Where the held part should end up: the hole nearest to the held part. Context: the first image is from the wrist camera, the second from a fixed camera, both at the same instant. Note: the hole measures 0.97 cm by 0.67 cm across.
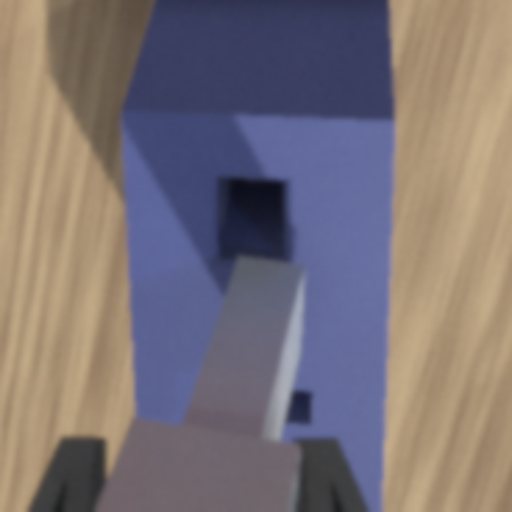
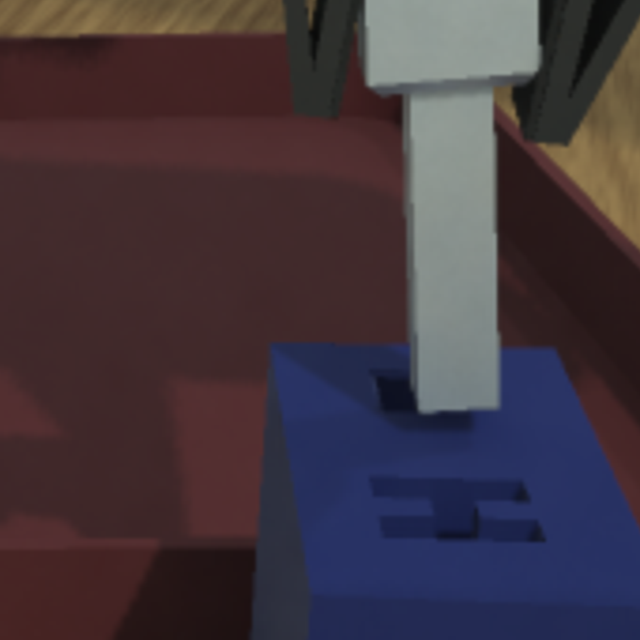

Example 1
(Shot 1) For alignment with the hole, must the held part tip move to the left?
yes

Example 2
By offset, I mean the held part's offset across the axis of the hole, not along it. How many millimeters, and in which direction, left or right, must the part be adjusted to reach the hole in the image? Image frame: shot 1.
2.7 mm, left

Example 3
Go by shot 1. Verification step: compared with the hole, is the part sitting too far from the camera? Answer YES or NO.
YES

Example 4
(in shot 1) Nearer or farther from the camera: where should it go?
nearer

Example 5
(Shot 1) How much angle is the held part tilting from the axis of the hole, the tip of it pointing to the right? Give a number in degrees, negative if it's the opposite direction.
6

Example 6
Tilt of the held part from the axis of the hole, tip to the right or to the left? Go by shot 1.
right

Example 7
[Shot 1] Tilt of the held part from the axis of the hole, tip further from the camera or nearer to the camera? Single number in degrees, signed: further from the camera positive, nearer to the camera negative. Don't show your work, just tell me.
5

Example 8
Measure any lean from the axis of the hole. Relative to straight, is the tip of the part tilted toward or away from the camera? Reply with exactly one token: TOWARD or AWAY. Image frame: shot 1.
AWAY
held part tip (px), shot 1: [270, 301]
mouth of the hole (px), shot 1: [251, 223]
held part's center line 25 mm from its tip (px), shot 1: [220, 475]
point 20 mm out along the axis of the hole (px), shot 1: [233, 366]
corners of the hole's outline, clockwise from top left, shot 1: [215, 179], [285, 182], [285, 266], [217, 262]
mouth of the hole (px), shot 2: [418, 391]
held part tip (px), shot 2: [453, 398]
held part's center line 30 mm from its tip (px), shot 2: [445, 46]
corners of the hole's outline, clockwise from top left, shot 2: [374, 371], [450, 373], [464, 411], [385, 409]
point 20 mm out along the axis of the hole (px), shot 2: [438, 172]
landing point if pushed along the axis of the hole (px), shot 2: [451, 422]
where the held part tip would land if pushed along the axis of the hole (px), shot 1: [271, 287]

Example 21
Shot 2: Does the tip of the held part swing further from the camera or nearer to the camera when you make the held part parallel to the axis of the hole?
further

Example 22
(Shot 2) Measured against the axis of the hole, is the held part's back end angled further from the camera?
yes
